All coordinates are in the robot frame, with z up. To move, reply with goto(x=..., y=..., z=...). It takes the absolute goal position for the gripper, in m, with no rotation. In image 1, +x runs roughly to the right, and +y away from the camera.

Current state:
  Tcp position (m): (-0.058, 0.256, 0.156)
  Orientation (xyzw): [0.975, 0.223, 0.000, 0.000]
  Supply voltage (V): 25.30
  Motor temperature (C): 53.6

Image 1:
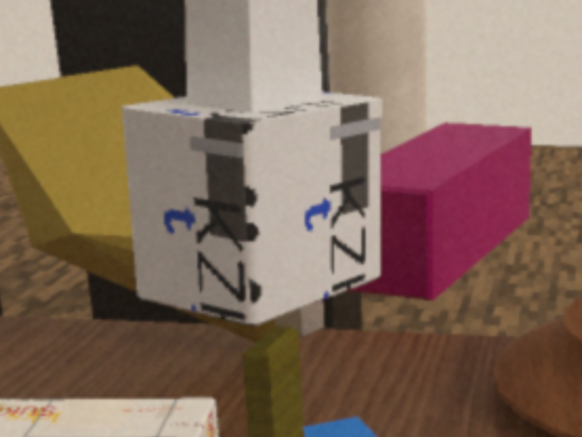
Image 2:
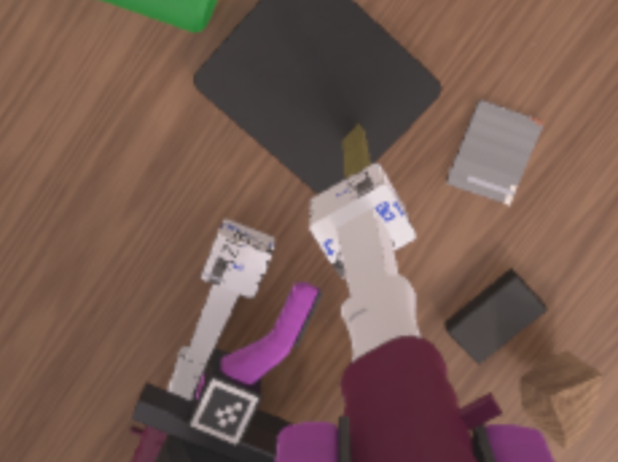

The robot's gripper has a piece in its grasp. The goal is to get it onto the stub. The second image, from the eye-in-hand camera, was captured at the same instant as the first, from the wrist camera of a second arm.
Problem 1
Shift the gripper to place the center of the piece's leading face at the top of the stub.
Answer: goto(x=-0.058, y=0.258, z=0.150)
